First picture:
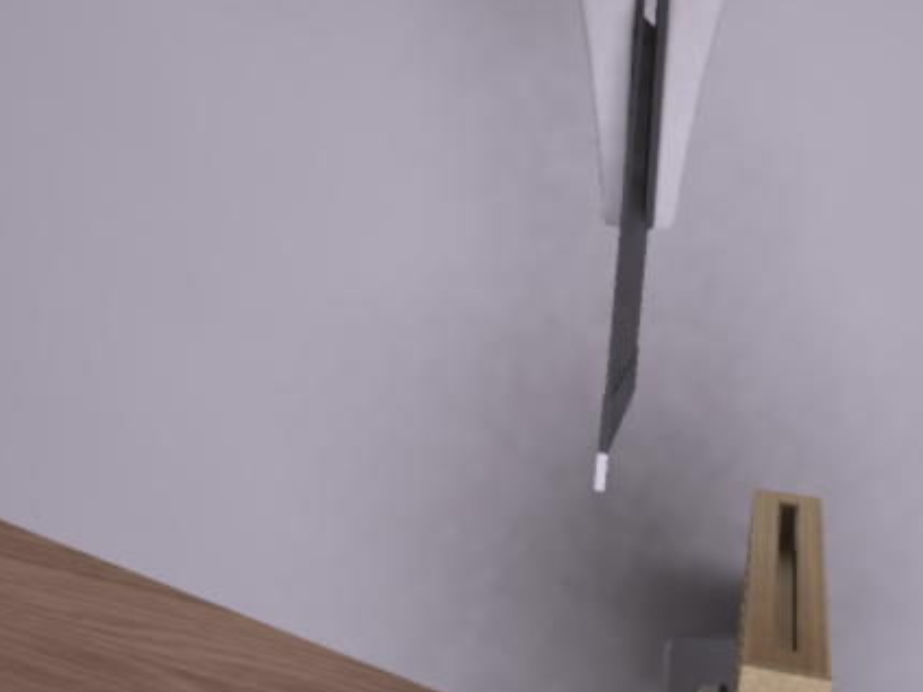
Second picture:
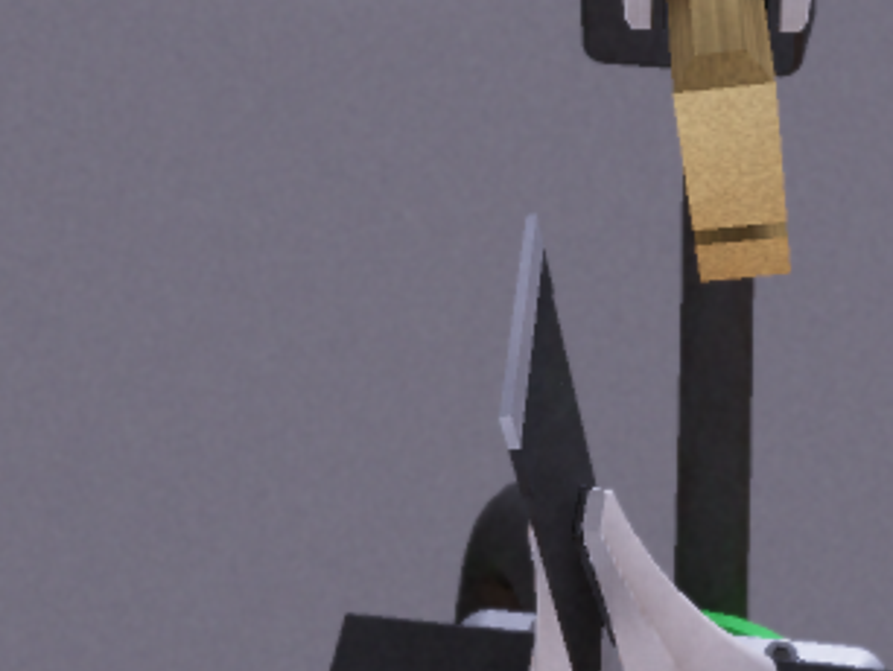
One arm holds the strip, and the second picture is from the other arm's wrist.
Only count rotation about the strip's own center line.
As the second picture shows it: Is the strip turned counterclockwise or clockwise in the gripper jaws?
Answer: counterclockwise
